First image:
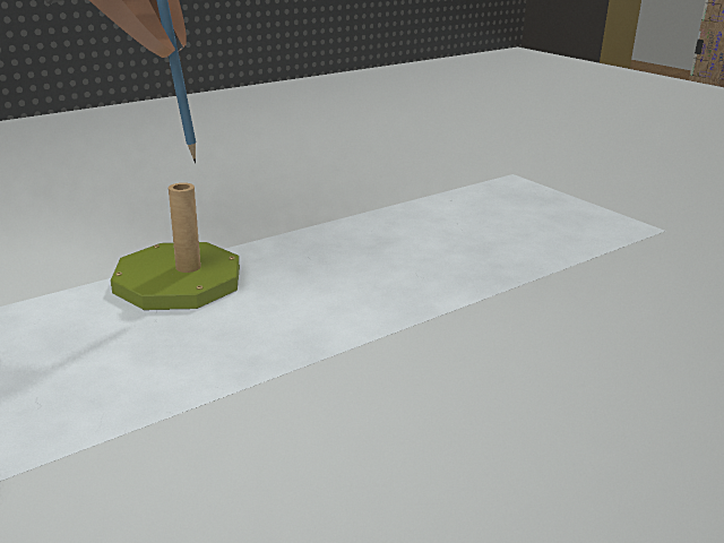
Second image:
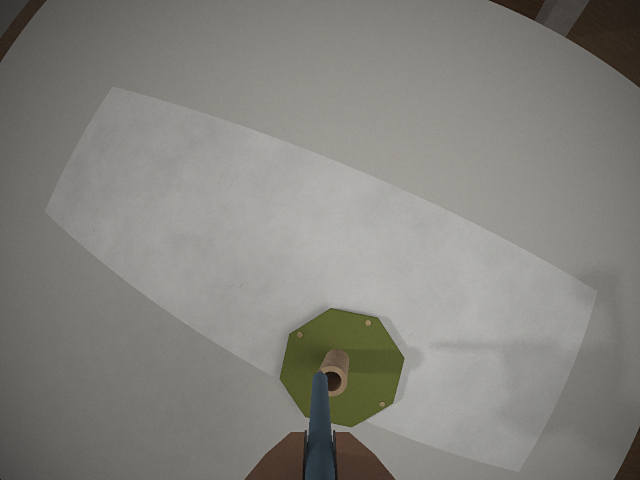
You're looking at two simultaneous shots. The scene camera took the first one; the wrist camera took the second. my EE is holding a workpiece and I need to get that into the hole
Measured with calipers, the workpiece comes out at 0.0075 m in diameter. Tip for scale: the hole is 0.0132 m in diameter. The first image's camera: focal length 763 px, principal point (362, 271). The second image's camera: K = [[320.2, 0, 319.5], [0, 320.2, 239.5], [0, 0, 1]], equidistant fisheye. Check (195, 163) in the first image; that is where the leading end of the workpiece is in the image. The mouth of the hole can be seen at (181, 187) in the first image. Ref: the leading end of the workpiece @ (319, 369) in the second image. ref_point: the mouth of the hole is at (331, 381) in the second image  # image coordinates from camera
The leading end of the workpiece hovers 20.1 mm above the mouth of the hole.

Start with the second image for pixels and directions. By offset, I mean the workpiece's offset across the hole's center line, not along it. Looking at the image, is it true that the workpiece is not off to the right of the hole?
Yes

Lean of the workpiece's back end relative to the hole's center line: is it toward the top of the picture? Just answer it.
no

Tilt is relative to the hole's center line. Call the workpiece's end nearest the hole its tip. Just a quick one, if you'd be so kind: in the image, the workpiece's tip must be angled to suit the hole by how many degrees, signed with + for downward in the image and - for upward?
+4°

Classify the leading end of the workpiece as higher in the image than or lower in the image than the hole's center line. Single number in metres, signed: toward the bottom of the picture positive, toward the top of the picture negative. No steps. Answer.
-0.0120

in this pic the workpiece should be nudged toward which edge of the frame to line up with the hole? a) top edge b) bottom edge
b

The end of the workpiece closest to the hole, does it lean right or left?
It leans left.

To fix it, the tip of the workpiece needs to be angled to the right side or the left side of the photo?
It needs to be angled to the right side.
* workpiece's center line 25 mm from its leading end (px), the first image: (189, 132)
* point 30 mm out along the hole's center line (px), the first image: (178, 150)
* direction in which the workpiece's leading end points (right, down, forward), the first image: [0.08, 0.86, 0.50]
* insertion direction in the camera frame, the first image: [-0.02, 0.90, 0.44]
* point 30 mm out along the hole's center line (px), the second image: (326, 395)
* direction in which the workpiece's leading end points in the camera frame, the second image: [0.00, 0.12, 0.99]
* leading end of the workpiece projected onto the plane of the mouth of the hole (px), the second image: (323, 362)
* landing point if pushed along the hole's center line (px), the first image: (197, 187)
